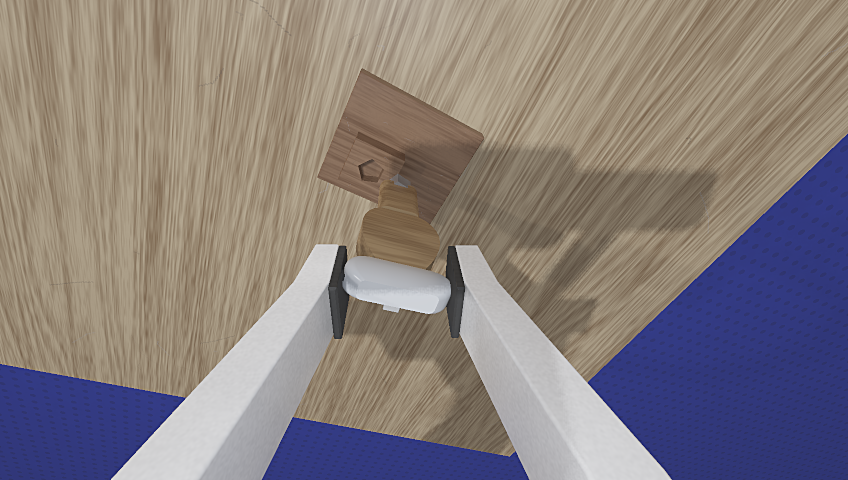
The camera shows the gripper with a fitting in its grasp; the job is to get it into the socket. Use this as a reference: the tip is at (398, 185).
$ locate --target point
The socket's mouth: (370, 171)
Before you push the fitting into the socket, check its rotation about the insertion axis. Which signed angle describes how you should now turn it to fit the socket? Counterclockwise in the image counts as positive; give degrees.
-10°
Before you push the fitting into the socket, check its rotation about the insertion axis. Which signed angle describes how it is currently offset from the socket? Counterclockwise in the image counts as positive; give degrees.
+10°
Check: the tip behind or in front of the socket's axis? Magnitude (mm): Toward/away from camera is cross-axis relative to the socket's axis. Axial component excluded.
behind, 4 mm
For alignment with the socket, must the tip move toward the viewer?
yes
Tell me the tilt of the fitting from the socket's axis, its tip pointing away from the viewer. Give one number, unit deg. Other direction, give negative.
3
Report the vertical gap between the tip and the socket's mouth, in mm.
0 mm
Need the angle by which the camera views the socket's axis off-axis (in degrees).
24°
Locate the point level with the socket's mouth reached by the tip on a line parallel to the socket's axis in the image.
(398, 184)
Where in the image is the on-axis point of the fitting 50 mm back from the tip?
(397, 253)
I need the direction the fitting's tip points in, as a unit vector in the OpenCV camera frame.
[-0.05, -0.52, 0.85]
